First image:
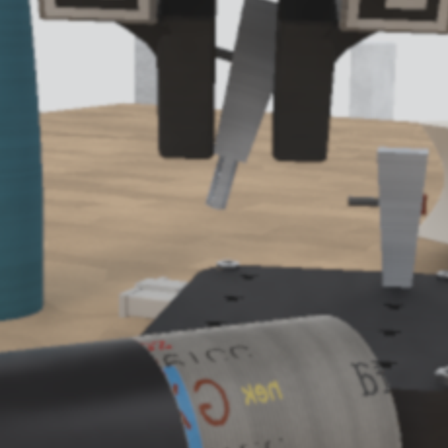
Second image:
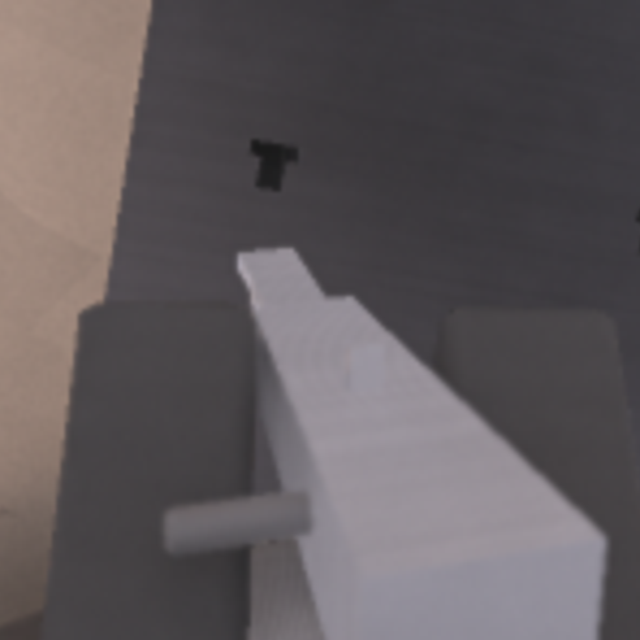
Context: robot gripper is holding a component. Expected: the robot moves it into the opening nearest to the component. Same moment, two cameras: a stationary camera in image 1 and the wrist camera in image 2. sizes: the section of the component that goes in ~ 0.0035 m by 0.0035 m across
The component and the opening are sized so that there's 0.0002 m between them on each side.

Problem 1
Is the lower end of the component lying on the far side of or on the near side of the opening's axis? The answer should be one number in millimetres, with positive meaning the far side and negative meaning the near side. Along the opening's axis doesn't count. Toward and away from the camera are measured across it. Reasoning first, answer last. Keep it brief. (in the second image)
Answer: The second image: tip at (264, 275), opening at (272, 166)
The first image: tip at (215, 207), opening at (214, 324)
Let g be the gap along the axis, d the offset away from the second image's camera, and s the offset to the right in the second image
s ≈ -0.2 mm
In the second image it looks 6.7 mm out along the axis: 0.42 g + 0.91 d = 6.7
In the first image it looks 19.9 mm out along the axis: 0.97 g - 0.25 d - 0.01 s = 19.9
Solving: g = 20.0 mm, d = -1.9 mm
Answer: -1.9

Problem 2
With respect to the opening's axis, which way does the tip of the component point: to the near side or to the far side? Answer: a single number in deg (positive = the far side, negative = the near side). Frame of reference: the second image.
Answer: 5

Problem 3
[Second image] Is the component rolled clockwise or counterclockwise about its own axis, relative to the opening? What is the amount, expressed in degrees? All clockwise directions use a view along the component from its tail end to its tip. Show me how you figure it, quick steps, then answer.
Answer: Across its tip, its midline runs from (236, 278) to (291, 272)
Matched to the opening, that would run from (237, 274) to (291, 277)
So it's rolled about 10° counterclockwise
Answer: counterclockwise, 10 degrees

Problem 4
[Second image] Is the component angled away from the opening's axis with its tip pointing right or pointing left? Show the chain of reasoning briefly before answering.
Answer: Tip at (264, 275)
30 mm back along its center line: (430, 558)
If it were straight, that would be at (248, 617)
The difference has a component of 179.1 px right
At about 23.21 px/mm, that's 179.1 / 23.21 = 7.7 mm
Its tail end leans asin(7.7 / 30) = 15° that way, so its tip points left
Answer: left

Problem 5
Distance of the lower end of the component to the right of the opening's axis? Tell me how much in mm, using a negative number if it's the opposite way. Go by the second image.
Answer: -0.2
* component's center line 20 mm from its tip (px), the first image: (247, 94)
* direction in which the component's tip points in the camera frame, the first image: [-0.28, 0.95, 0.09]
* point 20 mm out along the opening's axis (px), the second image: (267, 300)
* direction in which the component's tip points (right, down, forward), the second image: [-0.27, -0.30, 0.91]
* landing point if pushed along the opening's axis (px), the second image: (270, 144)
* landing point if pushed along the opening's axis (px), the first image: (213, 321)

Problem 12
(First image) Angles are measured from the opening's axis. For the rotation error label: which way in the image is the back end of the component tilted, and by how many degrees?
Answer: Right, 15°

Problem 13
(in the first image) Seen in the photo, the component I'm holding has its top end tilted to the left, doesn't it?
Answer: No

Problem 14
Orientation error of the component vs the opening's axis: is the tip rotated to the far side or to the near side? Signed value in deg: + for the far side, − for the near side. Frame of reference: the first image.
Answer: -5

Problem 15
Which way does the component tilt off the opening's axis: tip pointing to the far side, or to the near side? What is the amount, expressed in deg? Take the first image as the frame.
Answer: near side, 5 degrees
